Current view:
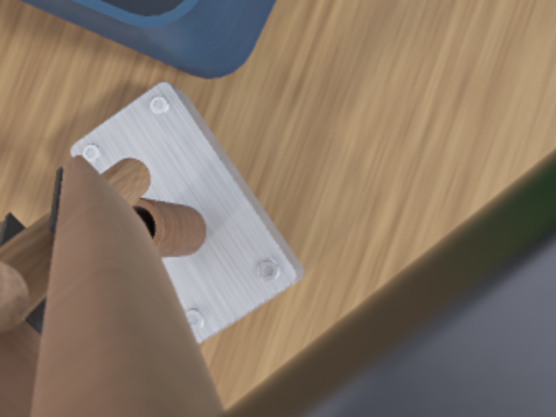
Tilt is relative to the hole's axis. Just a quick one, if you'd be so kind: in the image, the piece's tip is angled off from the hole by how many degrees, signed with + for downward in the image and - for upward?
-14°
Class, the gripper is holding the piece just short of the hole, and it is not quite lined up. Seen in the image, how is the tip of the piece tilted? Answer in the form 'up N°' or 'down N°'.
up 14°
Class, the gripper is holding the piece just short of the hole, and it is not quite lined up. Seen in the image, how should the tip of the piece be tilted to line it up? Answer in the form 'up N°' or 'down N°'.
down 14°
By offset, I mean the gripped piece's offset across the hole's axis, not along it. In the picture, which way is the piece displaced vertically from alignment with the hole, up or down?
Up
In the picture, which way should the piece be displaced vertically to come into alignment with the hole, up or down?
Down
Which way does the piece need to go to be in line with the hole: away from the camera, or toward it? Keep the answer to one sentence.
It needs to go toward the camera.
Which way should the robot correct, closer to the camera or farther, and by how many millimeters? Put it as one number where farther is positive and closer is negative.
-1.6 mm
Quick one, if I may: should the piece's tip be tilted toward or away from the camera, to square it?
Toward
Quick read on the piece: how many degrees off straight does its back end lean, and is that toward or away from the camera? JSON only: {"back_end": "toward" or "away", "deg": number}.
{"back_end": "toward", "deg": 7}
